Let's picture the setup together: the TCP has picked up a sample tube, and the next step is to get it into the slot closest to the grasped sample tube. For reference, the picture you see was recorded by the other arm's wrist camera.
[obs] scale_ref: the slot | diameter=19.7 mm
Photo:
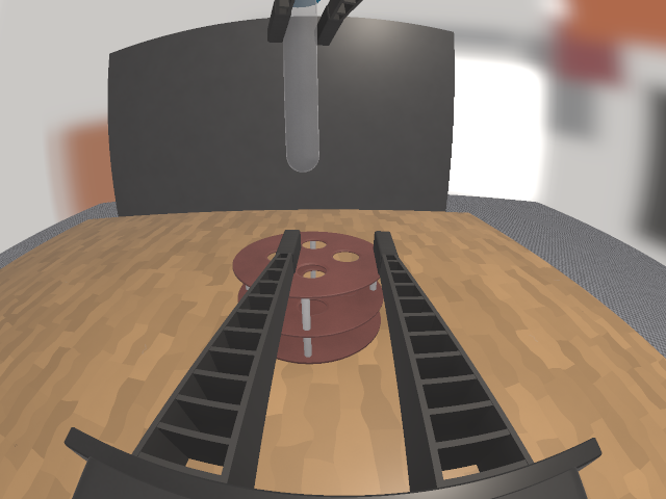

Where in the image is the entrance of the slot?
(311, 269)
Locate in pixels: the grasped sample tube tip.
(303, 171)
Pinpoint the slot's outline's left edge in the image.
(296, 270)
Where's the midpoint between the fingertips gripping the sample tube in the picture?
(298, 36)
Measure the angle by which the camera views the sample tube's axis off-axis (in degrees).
83°
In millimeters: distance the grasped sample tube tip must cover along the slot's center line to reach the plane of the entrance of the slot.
63.8 mm
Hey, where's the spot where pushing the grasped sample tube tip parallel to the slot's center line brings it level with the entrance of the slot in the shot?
(305, 270)
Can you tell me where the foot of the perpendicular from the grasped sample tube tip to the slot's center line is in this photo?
(310, 171)
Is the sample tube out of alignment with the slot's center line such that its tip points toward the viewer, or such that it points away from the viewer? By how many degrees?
away, 1°
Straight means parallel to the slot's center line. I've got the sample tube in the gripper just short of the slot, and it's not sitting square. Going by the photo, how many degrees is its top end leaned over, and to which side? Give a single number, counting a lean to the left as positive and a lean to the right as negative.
2°
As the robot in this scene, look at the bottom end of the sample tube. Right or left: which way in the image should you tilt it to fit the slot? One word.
left
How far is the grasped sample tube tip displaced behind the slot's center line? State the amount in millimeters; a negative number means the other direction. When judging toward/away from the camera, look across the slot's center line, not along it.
-0.8
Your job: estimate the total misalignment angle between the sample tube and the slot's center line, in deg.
2°
